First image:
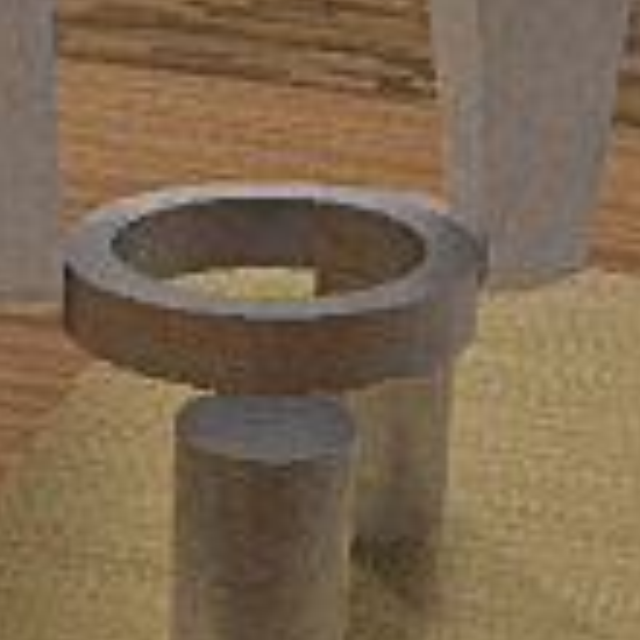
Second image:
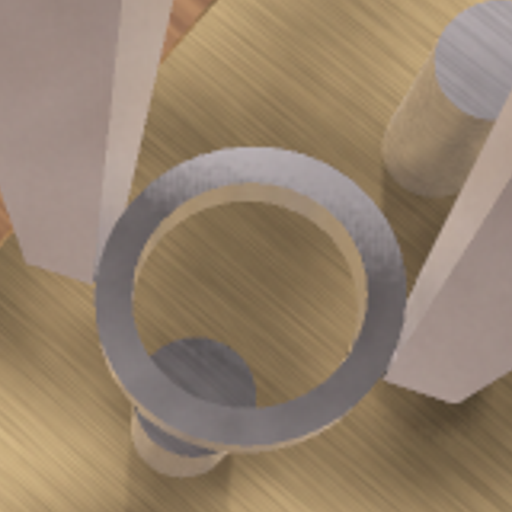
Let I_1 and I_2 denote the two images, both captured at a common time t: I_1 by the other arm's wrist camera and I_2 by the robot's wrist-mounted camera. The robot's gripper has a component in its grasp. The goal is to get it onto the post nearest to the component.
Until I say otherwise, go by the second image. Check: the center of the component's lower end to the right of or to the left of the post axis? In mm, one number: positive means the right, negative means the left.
4.1
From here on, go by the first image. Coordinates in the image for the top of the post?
[266, 423]
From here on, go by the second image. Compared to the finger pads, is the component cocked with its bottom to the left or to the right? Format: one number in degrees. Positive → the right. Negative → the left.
0
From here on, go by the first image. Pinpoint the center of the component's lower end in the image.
[269, 319]
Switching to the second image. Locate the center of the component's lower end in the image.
[243, 308]
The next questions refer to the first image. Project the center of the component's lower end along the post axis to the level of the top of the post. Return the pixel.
[267, 369]
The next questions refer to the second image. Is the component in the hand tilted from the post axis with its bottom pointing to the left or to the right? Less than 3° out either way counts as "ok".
ok
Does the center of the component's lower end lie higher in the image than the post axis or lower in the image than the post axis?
Higher
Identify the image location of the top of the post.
[194, 397]
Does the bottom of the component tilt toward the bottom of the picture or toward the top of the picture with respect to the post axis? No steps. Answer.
Down
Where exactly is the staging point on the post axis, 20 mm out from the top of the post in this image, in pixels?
[209, 359]
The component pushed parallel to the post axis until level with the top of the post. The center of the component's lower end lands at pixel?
[240, 316]
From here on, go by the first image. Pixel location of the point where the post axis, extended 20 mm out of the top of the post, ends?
[278, 97]
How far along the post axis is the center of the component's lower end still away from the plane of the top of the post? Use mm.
3.3 mm
